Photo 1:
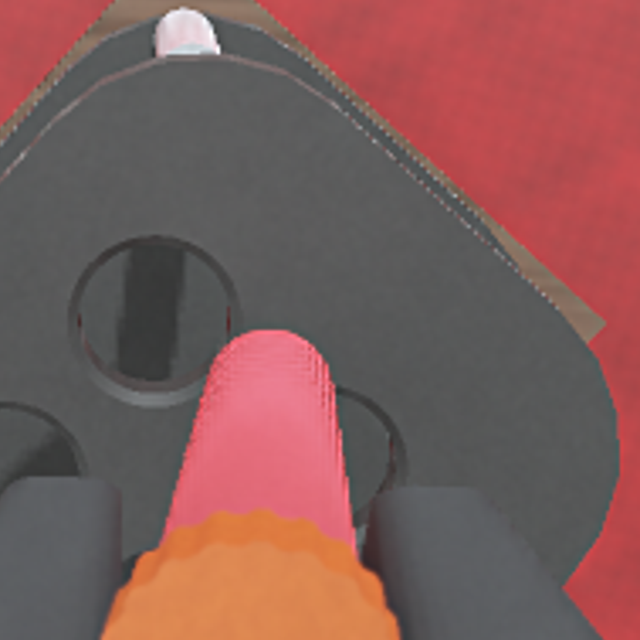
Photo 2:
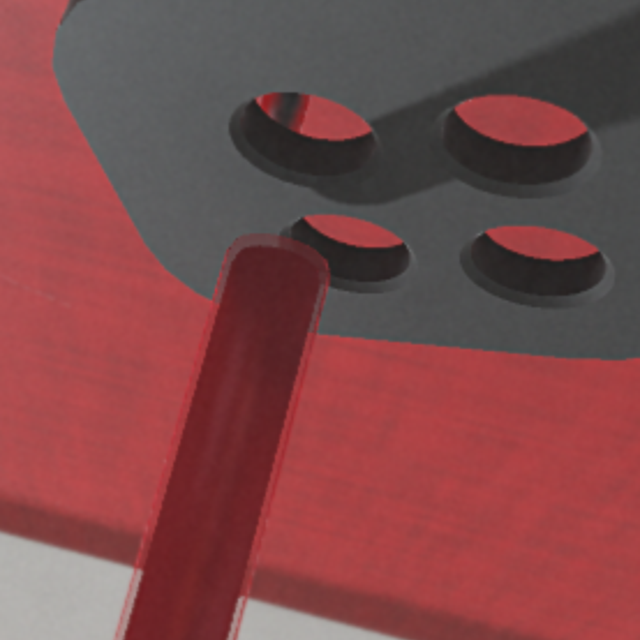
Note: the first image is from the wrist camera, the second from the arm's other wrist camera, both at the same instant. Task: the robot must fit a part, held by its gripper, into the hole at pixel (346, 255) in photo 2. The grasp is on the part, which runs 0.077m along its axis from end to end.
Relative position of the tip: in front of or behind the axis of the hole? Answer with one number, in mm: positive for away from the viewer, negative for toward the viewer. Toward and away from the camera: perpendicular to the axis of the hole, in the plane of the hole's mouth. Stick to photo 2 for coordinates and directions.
-7

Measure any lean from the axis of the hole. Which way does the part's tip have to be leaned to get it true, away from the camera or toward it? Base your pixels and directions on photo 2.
Away

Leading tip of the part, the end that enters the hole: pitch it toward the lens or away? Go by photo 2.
Away

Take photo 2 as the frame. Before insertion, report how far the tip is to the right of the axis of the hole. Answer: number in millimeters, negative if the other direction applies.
-5
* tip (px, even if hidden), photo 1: [269, 391]
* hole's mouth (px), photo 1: [154, 321]
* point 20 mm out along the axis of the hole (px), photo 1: [156, 392]
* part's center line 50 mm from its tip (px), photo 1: [259, 539]
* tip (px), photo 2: [280, 255]
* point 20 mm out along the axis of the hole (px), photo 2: [292, 460]
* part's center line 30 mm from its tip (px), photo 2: [182, 613]
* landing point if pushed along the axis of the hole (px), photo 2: [296, 199]
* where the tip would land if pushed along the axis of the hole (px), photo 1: [264, 371]
